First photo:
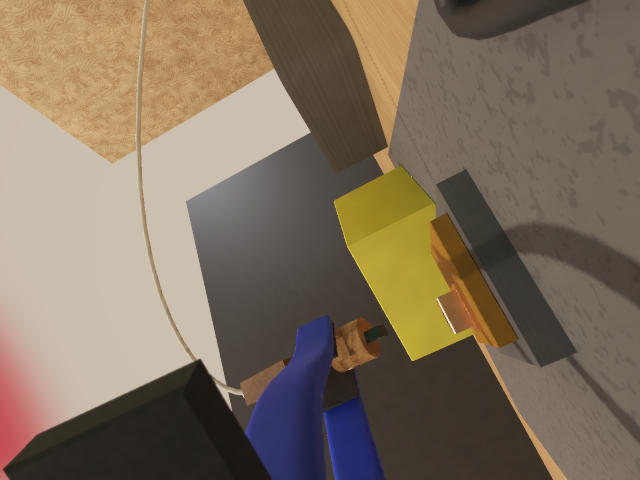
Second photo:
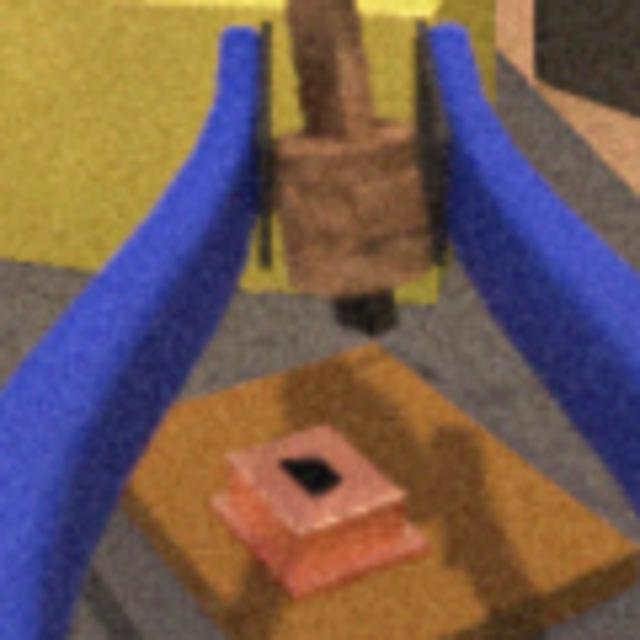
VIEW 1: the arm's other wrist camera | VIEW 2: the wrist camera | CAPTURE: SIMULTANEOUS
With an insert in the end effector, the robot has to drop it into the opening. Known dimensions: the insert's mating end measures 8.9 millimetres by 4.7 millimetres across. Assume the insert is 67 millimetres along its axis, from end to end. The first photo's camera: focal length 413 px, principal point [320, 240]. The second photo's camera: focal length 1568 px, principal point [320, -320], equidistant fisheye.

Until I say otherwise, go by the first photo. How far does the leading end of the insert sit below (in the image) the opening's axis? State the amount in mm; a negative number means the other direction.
-5.0
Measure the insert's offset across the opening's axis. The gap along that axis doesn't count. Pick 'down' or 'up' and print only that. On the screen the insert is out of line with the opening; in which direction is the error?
up
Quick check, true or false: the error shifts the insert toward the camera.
True
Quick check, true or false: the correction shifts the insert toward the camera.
False
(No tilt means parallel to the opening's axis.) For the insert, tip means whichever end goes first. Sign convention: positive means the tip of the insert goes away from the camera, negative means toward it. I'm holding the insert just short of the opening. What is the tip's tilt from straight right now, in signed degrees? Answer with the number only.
-14
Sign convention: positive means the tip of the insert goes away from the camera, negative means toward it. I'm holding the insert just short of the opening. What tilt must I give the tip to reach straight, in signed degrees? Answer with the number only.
14
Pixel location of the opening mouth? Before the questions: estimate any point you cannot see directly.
[444, 316]
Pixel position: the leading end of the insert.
[383, 330]
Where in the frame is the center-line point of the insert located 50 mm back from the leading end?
[284, 376]
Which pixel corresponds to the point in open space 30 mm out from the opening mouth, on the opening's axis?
[375, 348]
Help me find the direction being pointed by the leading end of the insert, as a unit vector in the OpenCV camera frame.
[0.80, -0.48, -0.37]
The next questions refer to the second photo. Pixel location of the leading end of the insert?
[369, 325]
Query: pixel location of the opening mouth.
[313, 474]
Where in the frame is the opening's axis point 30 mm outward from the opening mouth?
[303, 265]
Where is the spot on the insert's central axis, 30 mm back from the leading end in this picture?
[331, 73]
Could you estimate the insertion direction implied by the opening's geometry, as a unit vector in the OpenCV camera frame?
[0.03, 0.99, 0.13]
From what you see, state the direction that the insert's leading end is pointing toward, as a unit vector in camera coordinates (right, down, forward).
[0.15, 0.99, -0.08]
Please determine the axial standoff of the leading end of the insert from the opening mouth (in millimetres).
23.4 mm
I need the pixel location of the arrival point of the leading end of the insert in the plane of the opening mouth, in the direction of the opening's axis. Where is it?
[373, 486]
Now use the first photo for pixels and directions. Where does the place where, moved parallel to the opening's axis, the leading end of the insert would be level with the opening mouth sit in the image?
[439, 304]
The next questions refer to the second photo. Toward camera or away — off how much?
3.1 mm toward the camera.
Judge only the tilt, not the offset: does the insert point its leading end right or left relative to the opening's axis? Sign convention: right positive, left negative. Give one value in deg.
6
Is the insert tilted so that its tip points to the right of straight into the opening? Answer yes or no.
yes
